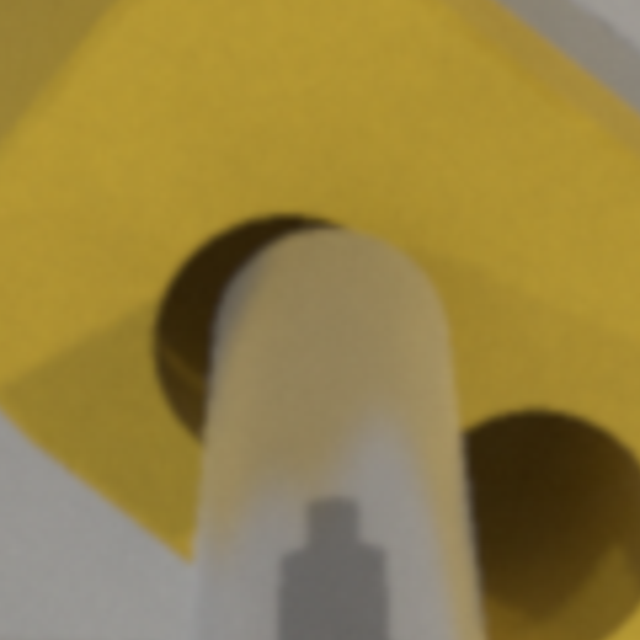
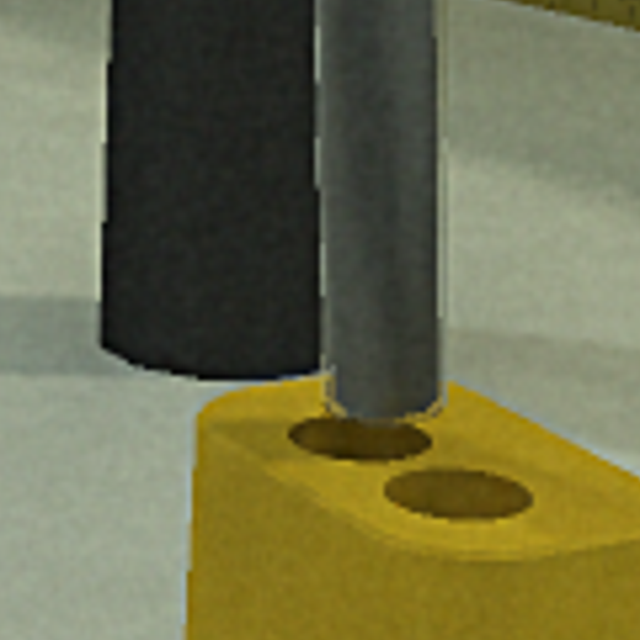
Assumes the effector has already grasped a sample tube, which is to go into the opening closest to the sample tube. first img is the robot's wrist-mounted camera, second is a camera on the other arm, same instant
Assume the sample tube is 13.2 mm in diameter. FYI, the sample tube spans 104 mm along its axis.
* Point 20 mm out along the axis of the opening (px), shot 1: x=315, y=423
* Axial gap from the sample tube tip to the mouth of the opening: 3.2 mm
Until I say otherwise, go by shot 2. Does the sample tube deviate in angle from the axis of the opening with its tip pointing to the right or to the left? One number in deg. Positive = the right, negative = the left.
5.1
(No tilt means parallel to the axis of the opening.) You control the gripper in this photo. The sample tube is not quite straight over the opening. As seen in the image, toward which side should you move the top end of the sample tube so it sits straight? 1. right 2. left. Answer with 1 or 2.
1
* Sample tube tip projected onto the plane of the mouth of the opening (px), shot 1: x=326, y=327
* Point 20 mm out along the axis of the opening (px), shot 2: x=373, y=257
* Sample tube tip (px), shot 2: x=386, y=410
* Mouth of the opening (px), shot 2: x=359, y=437
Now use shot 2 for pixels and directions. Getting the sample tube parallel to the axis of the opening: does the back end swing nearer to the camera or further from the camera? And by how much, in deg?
Nearer, 1.1°
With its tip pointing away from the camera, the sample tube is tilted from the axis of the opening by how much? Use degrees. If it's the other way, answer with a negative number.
-1.1
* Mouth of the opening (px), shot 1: x=284, y=343
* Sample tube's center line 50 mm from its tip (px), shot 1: x=334, y=574
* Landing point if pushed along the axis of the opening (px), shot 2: x=384, y=438
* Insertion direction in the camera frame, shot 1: [-0.01, -0.15, 0.99]
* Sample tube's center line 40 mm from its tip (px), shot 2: x=380, y=35
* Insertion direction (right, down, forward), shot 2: [-0.02, 0.91, 0.42]
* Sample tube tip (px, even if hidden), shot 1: x=331, y=339
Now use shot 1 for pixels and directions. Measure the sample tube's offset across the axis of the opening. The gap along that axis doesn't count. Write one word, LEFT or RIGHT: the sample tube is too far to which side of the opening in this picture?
RIGHT
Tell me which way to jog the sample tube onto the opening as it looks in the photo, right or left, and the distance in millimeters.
Left, 2.4 millimeters
